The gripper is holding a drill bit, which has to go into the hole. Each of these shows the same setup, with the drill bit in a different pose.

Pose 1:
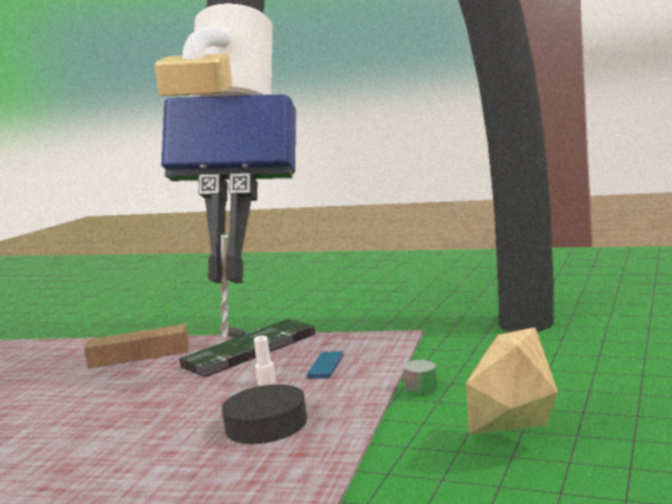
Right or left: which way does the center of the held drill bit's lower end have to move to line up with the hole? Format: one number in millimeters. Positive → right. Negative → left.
27.8

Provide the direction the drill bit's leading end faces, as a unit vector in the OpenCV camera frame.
[-0.05, 0.98, 0.21]

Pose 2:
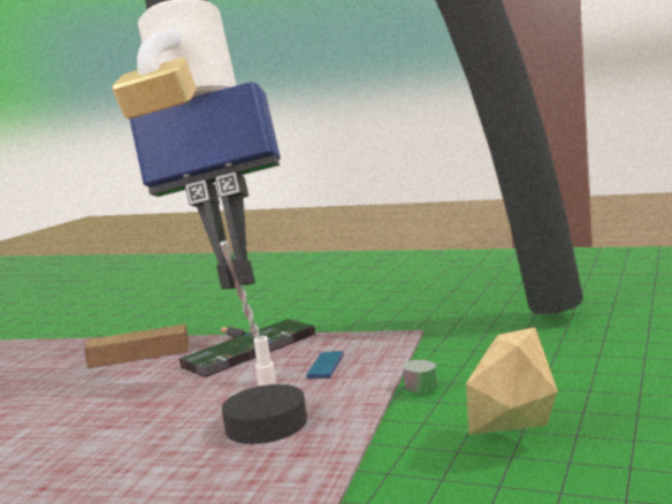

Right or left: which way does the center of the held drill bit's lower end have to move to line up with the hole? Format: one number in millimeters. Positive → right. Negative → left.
2.8

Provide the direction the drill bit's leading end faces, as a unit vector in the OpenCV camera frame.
[0.25, 0.91, 0.33]

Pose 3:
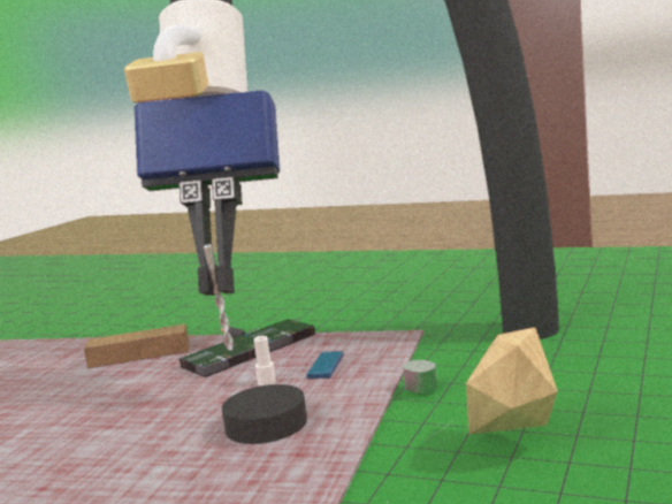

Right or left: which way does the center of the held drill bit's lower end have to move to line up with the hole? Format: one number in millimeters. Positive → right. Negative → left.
24.3

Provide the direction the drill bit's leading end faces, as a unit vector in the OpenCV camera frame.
[0.15, 0.96, 0.25]

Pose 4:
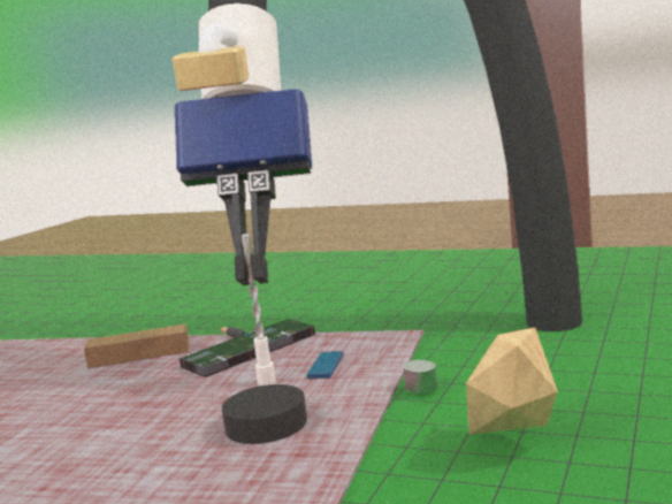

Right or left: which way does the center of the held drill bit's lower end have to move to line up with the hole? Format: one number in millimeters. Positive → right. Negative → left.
0.0

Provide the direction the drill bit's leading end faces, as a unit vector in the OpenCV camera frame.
[0.11, 0.97, 0.20]

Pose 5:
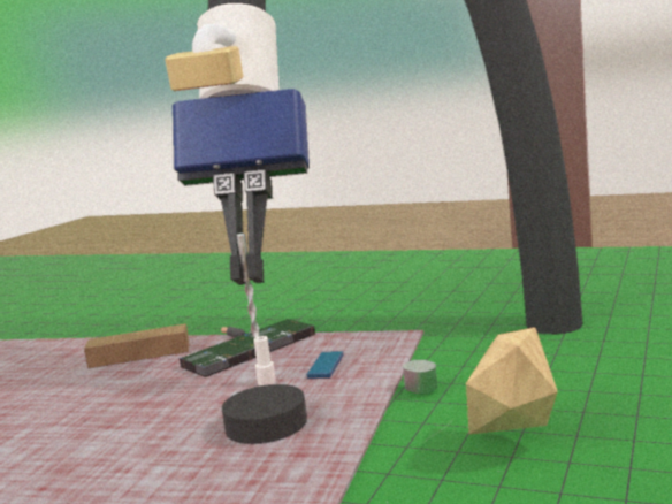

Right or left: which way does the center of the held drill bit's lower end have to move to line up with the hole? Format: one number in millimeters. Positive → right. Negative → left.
3.4

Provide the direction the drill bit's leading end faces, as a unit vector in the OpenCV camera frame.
[0.11, 0.97, 0.20]

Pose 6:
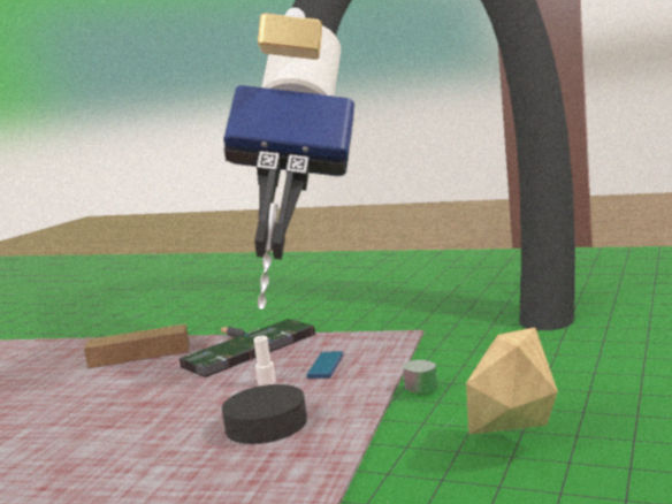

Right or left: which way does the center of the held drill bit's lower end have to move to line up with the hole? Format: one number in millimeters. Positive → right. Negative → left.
-3.7

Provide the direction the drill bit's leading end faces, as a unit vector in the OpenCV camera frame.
[-0.12, 0.99, -0.09]

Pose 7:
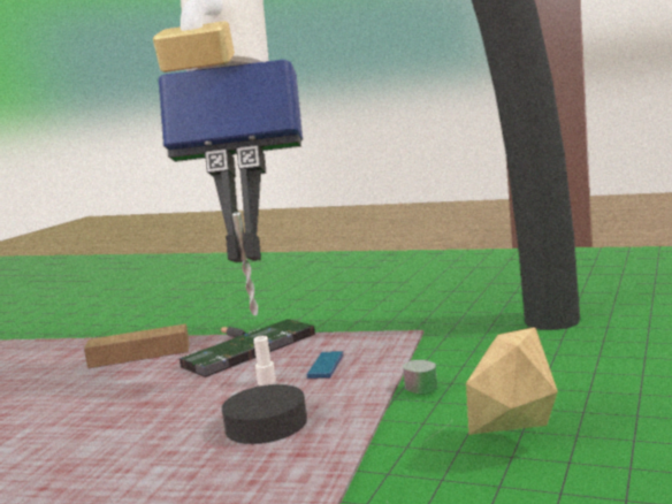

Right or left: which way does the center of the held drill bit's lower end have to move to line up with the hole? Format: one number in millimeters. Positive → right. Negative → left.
1.7

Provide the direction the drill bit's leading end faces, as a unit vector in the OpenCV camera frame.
[0.12, 0.95, 0.30]

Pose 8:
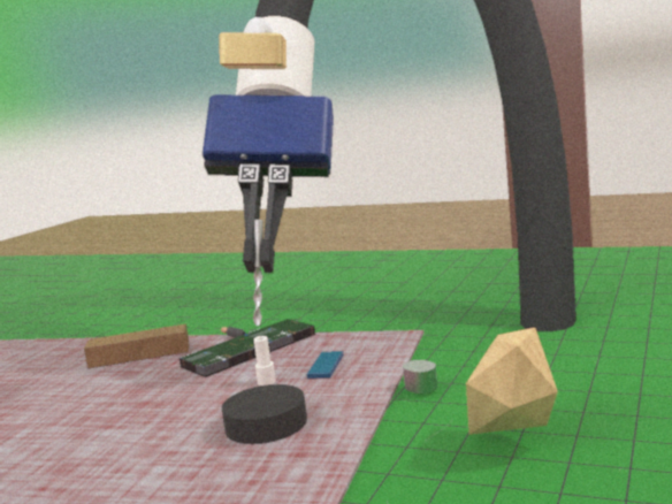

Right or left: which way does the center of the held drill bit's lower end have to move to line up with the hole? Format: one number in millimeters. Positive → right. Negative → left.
0.9

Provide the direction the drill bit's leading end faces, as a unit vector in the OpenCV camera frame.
[-0.02, 1.00, 0.03]
